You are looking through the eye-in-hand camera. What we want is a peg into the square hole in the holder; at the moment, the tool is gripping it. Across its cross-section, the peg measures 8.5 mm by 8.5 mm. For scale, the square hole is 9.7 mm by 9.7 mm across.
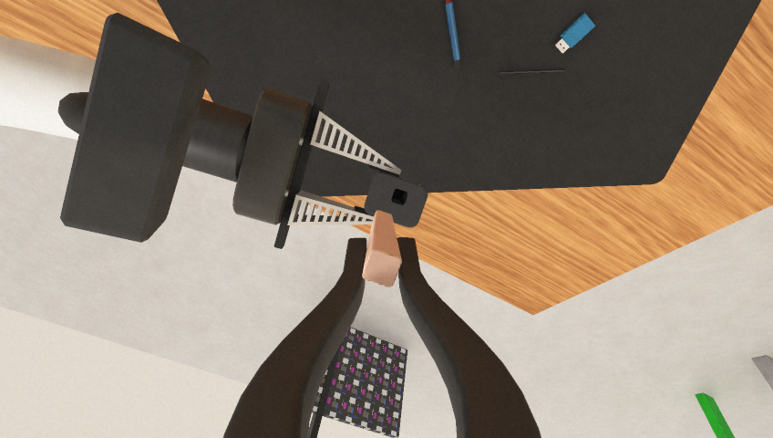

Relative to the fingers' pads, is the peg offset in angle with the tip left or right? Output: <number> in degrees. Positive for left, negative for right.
0

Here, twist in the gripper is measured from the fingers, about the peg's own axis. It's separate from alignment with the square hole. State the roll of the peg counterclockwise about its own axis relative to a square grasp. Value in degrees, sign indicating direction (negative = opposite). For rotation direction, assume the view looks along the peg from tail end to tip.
-19

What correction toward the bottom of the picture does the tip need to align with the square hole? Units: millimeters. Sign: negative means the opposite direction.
-6.1
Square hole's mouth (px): (399, 197)
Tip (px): (381, 220)
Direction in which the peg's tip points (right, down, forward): [-0.01, -0.18, 0.98]
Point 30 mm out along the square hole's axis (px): (402, 201)

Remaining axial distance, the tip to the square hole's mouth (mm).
Can't tell exactly when looking along the axis: about 47 to 69 mm. A look from the side would help.
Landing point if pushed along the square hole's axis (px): (381, 206)
